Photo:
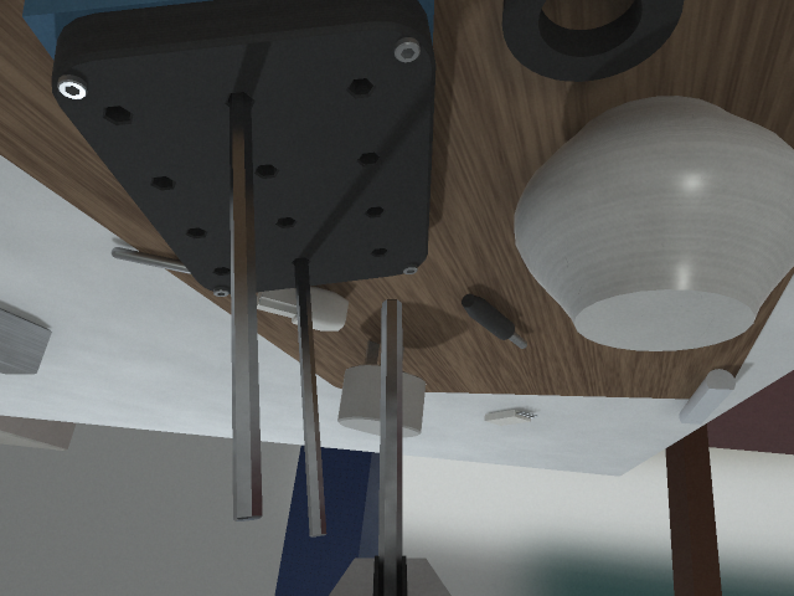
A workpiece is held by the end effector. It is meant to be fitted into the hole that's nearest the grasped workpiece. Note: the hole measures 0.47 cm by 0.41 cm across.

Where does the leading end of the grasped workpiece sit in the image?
[392, 302]

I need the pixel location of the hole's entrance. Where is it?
[369, 159]

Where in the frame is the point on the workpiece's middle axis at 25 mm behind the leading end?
[391, 427]

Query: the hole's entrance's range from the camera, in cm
13.7 cm

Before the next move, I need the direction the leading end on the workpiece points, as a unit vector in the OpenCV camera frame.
[0.00, -0.92, 0.40]

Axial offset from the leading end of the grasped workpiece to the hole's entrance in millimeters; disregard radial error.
34.2 mm

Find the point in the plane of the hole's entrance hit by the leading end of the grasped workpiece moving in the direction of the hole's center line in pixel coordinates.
[374, 162]

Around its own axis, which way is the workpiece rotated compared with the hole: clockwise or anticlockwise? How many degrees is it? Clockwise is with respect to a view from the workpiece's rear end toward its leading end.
2° clockwise

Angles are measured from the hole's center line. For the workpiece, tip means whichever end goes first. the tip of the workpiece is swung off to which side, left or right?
right
